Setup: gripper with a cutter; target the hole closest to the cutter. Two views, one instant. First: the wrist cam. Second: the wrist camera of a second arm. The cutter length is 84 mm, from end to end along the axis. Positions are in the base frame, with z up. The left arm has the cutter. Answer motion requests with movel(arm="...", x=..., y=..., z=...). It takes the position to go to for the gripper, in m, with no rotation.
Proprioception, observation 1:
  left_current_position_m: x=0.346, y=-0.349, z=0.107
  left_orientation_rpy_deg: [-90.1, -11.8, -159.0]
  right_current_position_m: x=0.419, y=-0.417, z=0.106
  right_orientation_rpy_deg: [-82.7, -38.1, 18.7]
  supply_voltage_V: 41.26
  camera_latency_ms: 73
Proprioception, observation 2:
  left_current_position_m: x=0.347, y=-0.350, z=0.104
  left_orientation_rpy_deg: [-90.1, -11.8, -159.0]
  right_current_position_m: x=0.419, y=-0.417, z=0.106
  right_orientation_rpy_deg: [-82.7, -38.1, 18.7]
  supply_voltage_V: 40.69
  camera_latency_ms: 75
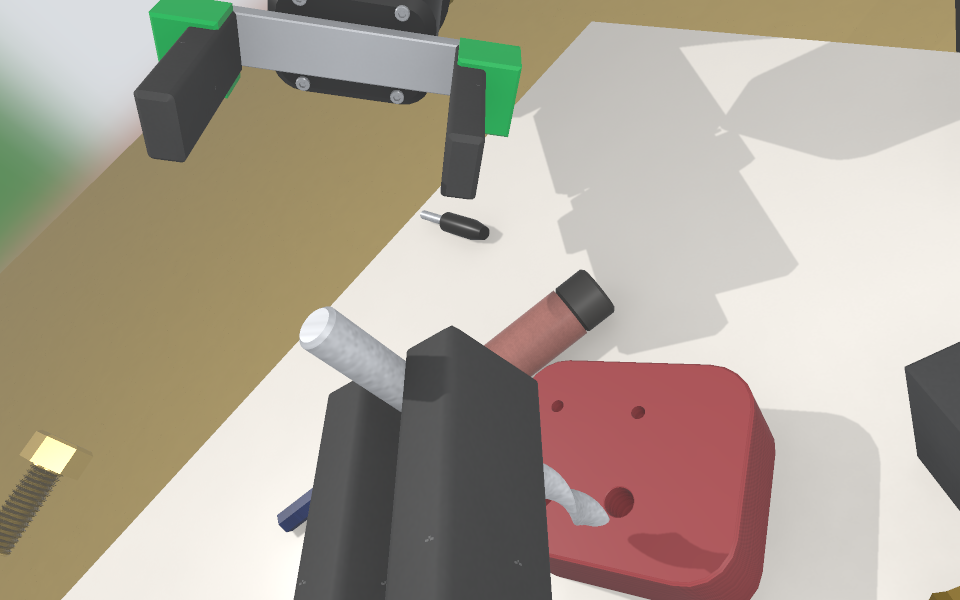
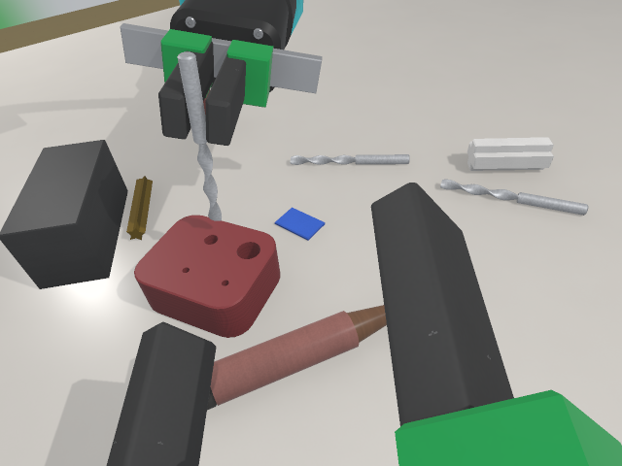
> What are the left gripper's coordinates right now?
x=0.347, y=-0.350, z=0.104
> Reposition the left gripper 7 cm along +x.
movel(arm="left", x=0.417, y=-0.350, z=0.104)
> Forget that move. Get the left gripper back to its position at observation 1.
movel(arm="left", x=0.346, y=-0.349, z=0.107)
